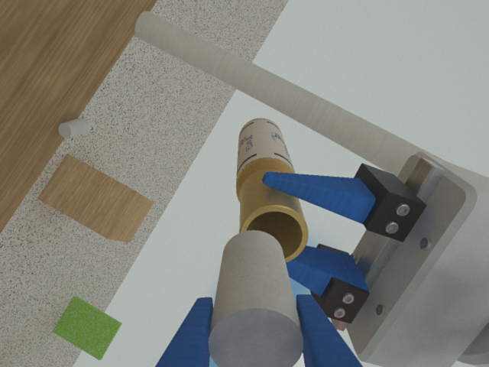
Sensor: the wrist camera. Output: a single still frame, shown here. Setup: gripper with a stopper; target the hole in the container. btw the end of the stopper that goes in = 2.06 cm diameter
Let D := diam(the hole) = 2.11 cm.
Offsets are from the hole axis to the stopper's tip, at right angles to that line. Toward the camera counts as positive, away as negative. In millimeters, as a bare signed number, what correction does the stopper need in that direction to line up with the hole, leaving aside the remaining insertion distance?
-5.4
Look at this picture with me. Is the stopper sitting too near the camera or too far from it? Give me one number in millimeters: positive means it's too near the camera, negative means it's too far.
+5.4 mm
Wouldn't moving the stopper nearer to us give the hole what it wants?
No
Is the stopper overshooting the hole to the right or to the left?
left
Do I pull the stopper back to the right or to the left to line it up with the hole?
right
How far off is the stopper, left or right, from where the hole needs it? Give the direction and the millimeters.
7.7 mm left
